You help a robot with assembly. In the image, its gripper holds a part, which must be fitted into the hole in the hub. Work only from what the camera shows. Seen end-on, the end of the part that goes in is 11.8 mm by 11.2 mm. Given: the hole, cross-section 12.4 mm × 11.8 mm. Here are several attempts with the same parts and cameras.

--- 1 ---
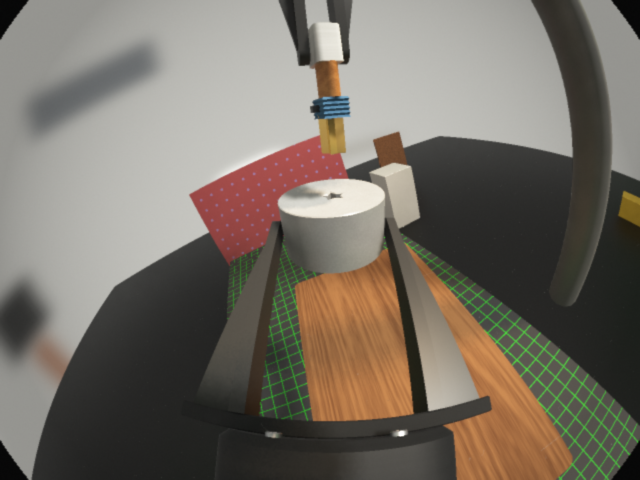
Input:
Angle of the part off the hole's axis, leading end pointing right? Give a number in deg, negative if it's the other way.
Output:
0.1
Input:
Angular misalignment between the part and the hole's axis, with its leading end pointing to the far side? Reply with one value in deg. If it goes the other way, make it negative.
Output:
0.1
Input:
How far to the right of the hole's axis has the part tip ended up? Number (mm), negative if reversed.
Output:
3.0
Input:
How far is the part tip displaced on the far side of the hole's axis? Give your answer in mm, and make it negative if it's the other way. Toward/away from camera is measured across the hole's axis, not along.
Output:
-5.6
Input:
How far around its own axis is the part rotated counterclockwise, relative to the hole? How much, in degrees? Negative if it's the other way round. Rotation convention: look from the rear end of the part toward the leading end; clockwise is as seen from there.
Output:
7.5
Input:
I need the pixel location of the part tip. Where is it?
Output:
[334, 152]

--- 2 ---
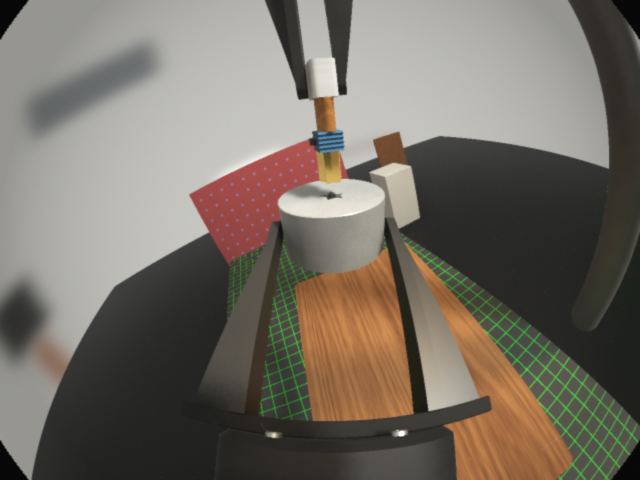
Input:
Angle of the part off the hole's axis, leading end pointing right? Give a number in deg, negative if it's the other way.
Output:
0.0
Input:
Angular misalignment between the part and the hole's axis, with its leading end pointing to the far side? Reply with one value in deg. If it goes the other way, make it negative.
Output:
0.0
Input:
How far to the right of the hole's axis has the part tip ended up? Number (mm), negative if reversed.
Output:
0.0
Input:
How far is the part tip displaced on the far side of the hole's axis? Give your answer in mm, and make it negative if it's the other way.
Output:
-0.1
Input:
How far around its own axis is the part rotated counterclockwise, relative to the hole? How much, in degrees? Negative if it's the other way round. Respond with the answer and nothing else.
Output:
2.0
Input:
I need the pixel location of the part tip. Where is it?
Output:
[331, 180]
